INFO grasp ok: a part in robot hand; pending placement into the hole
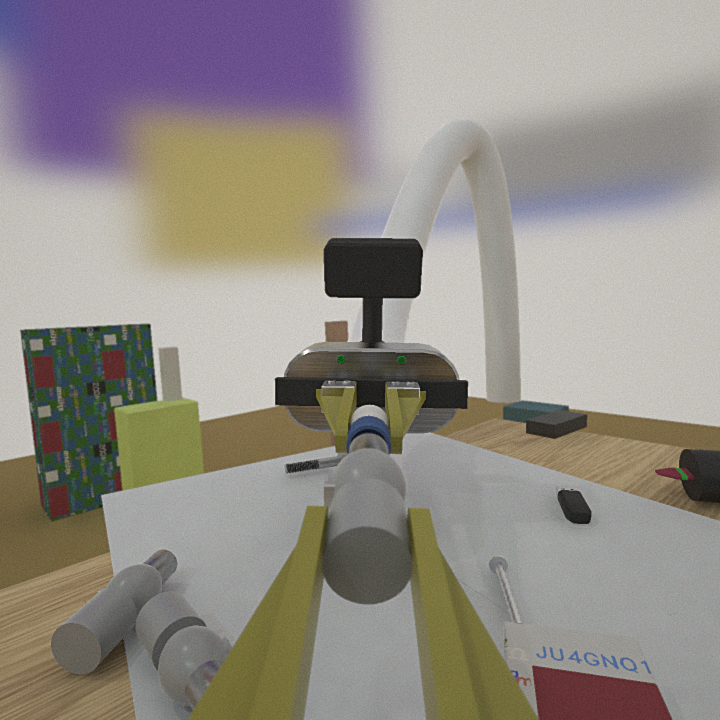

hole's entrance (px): (368, 447)
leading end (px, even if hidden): (368, 450)
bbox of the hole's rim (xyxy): [350, 429, 387, 464]
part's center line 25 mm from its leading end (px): (368, 489)
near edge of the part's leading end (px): (369, 433)
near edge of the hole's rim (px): (369, 429)
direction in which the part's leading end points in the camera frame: [0.02, -0.24, 0.97]
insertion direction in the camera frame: [0.03, -0.14, 0.99]
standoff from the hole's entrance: 11.6 mm
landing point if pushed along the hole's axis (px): (369, 440)
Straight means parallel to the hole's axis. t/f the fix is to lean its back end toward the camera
true
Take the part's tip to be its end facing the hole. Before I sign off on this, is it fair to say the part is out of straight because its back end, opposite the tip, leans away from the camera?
Yes
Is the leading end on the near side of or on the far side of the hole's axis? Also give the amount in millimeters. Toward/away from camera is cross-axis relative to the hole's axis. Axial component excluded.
near side, 2.6 mm
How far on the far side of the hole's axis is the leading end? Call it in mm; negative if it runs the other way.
-2.6
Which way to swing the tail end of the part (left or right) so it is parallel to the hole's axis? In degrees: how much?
left, 1°
